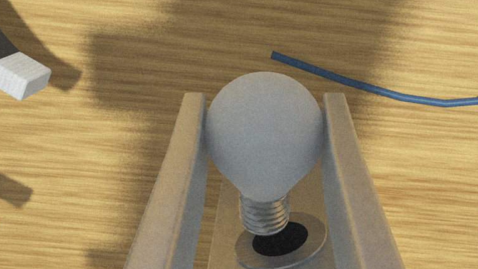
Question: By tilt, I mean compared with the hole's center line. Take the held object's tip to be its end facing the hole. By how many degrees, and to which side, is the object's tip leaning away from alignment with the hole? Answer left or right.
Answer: 10 degrees, left
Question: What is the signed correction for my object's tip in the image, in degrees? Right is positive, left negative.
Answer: 10°
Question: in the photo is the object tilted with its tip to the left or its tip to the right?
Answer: left
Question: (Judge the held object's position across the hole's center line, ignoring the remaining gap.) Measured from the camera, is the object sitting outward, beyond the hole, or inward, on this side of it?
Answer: Outward
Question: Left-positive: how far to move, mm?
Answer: -3.2 mm
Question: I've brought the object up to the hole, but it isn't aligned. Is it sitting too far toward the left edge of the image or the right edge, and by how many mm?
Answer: The left edge, 3.2 mm
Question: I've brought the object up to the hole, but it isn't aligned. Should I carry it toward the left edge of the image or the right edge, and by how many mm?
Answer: The right edge, 3.2 mm
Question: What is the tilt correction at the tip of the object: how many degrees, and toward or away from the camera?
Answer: 18° toward the camera
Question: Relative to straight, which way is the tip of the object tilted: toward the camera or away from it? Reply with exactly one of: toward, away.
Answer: away
